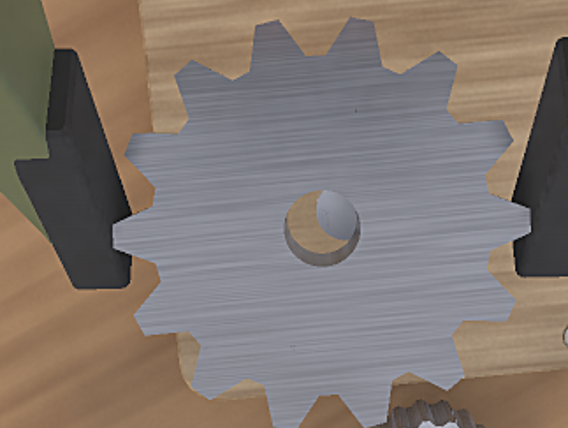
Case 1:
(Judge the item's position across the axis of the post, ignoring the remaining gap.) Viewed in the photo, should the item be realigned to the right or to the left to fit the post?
Right
